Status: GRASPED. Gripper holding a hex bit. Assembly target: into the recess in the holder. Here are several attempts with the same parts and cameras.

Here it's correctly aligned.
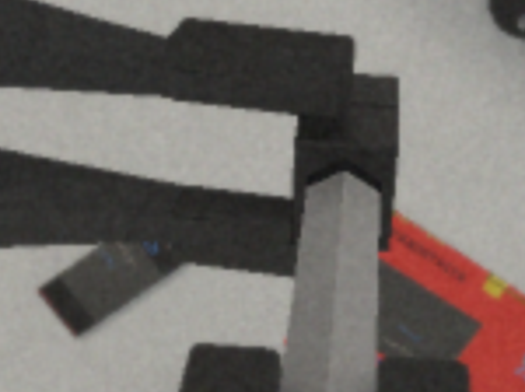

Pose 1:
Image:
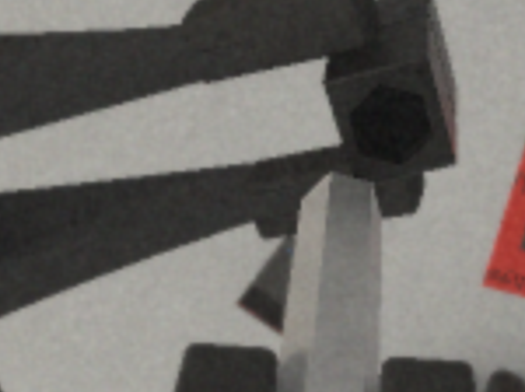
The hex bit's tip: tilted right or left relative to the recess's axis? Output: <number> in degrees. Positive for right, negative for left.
-2

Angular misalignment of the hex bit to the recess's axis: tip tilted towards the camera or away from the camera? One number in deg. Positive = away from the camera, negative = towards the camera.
3

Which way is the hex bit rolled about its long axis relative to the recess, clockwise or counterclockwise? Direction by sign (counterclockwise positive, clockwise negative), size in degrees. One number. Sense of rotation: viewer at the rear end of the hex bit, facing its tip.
-1

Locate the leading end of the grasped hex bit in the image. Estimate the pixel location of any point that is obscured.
(342, 207)

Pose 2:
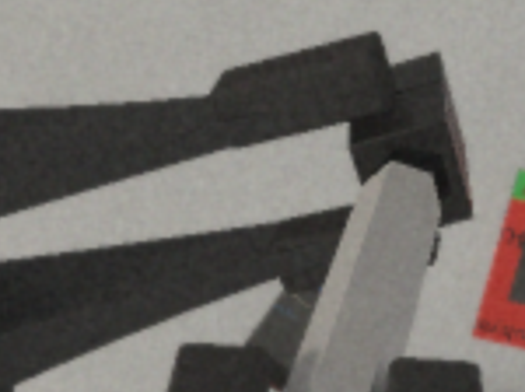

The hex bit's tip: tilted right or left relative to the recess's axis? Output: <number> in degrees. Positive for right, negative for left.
8

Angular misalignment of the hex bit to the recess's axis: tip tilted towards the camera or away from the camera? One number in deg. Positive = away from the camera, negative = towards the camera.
-2

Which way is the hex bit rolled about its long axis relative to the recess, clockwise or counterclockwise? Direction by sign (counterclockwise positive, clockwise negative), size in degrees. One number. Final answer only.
-2

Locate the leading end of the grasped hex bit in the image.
(402, 197)
